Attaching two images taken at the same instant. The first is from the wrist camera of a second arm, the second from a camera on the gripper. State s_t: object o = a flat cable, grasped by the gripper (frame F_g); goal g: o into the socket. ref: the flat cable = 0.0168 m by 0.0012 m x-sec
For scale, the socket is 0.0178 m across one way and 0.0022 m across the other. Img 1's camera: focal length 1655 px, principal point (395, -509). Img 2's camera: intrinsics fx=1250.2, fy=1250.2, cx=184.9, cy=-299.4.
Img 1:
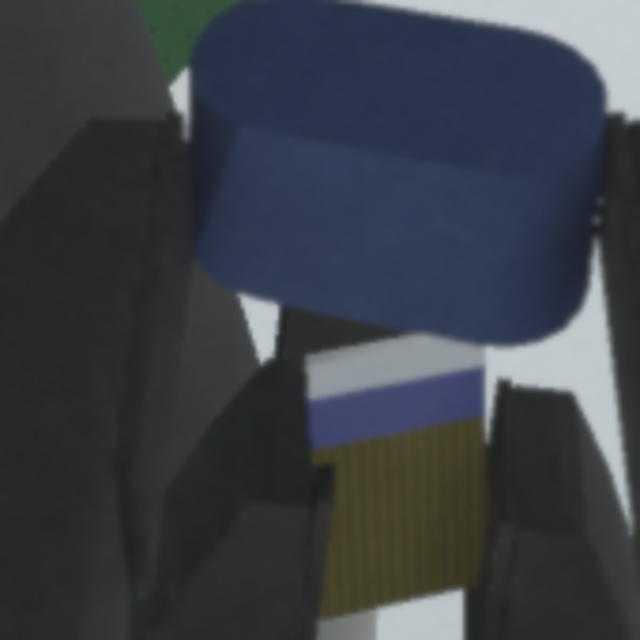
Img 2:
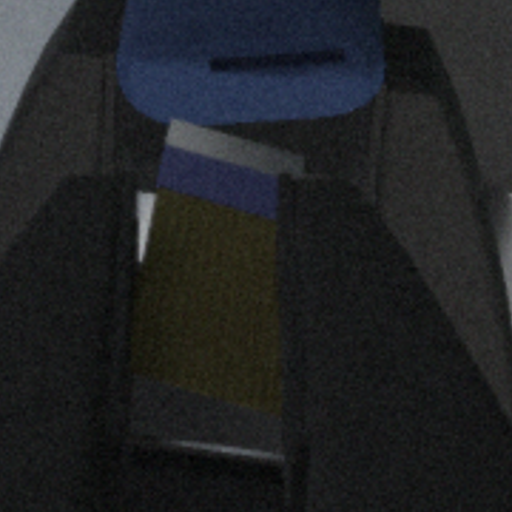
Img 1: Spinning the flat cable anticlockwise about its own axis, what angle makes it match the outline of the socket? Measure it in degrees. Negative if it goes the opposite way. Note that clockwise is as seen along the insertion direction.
24
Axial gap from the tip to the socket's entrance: 12 mm
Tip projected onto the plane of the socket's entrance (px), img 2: (240, 69)
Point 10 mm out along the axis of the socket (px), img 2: (274, 121)
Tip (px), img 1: (396, 343)
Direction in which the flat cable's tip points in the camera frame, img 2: [0.15, -0.48, 0.86]
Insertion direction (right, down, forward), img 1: [0.04, -0.94, -0.33]
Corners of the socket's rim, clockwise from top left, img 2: (207, 60), (343, 50), (346, 63), (210, 73)
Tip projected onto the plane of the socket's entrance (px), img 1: (400, 241)
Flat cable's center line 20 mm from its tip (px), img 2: (215, 285)
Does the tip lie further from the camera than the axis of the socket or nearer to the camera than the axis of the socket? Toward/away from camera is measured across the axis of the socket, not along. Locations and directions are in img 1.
Nearer
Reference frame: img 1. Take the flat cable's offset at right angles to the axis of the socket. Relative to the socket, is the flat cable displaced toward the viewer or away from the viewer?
Toward the viewer
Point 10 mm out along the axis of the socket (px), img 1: (347, 309)
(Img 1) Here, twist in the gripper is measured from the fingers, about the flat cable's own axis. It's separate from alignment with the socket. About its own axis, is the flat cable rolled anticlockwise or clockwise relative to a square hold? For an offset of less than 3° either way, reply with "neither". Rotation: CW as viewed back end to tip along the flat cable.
Clockwise
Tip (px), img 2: (236, 140)
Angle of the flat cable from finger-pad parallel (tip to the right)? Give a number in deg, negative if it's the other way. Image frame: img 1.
-7
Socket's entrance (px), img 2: (276, 61)
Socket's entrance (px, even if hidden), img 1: (350, 224)
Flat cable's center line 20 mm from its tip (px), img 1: (401, 506)
